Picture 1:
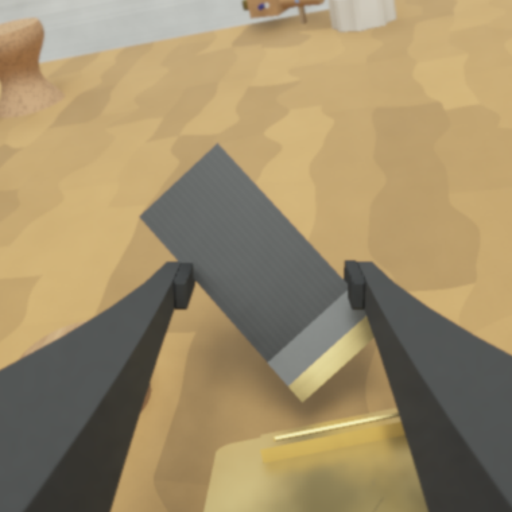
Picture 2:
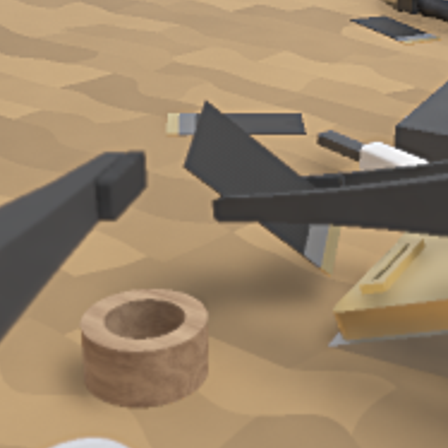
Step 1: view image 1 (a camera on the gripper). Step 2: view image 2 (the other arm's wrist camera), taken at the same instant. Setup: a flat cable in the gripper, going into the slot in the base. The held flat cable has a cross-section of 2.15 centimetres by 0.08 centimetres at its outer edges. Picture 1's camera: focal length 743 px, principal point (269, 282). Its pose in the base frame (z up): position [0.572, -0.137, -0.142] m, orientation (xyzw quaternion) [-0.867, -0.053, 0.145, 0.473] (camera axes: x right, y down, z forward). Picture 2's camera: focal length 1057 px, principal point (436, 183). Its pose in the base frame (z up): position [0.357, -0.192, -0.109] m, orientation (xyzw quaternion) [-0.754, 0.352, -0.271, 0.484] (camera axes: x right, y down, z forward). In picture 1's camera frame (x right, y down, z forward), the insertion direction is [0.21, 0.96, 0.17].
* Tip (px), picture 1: (344, 364)
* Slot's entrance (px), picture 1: (338, 426)
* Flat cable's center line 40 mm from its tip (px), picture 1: (207, 212)
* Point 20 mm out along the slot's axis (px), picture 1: (315, 314)
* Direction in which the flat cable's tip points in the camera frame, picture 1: [0.66, 0.74, -0.14]
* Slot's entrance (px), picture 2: (392, 260)
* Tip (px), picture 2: (337, 242)
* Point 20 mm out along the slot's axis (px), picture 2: (369, 186)
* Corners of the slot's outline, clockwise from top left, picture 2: (406, 244), (410, 243), (377, 279), (373, 279)
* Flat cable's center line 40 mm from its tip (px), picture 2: (222, 154)
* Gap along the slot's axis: 6 mm
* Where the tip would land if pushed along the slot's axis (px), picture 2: (343, 262)
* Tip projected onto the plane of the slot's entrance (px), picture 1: (350, 392)
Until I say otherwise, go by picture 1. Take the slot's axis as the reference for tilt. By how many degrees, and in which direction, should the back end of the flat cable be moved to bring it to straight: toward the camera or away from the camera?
17°, toward the camera
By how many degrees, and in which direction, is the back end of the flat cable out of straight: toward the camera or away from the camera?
17°, away from the camera
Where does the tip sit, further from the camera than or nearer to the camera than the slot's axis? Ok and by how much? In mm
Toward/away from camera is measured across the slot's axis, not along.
Further, 16 mm
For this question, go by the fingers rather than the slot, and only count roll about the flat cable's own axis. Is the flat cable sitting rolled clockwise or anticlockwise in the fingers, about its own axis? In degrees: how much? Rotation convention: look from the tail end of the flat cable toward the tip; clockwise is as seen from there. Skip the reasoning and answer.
Clockwise, 11°
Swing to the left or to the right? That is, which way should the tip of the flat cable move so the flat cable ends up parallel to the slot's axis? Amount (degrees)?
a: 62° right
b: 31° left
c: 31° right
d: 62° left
b
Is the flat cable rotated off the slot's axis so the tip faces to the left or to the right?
Right
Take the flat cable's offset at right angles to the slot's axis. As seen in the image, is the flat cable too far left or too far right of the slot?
Too far right
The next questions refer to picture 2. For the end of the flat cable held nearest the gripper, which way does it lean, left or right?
left
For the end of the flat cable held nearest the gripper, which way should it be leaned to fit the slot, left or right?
right
